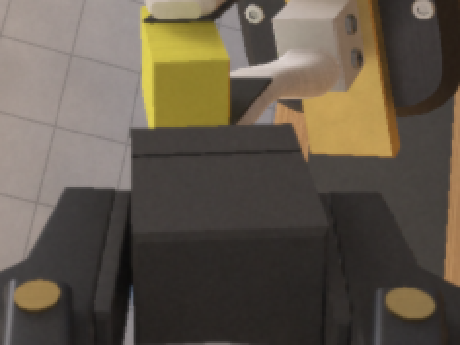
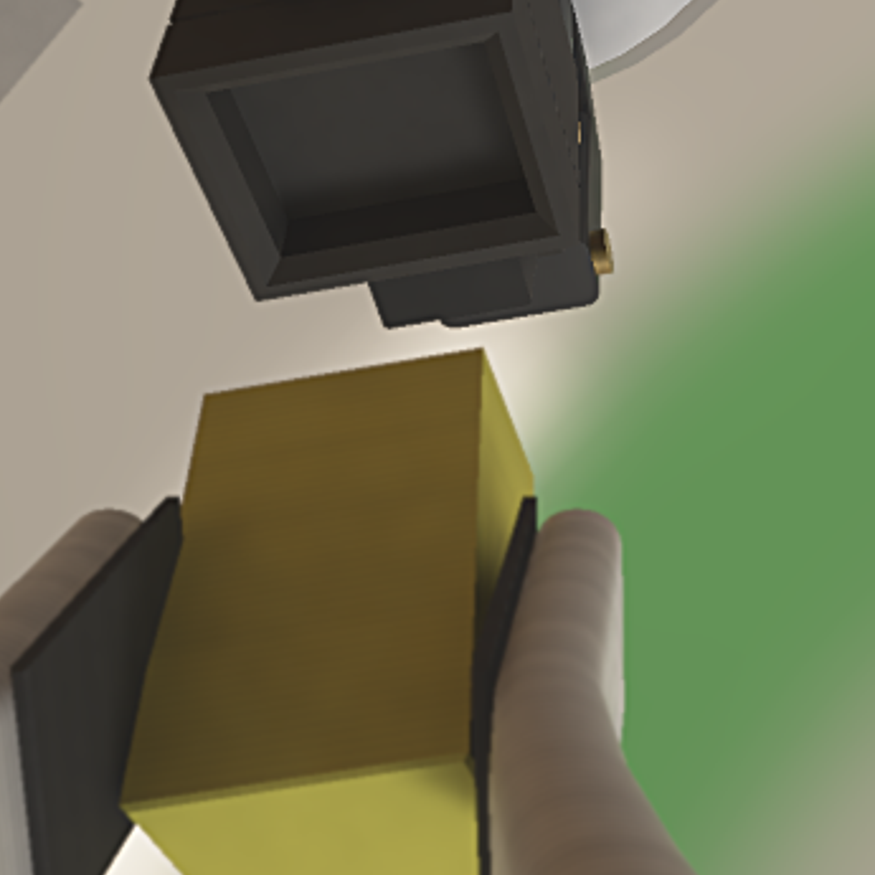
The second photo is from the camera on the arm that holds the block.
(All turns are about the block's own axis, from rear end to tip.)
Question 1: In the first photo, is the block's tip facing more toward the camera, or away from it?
toward
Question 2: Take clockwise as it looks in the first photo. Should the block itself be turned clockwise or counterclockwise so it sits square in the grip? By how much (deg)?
counterclockwise, 10 deg
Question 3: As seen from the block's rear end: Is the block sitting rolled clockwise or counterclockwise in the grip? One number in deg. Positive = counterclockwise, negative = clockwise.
10
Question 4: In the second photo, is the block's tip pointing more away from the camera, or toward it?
away
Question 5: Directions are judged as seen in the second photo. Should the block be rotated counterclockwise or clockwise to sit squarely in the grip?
clockwise
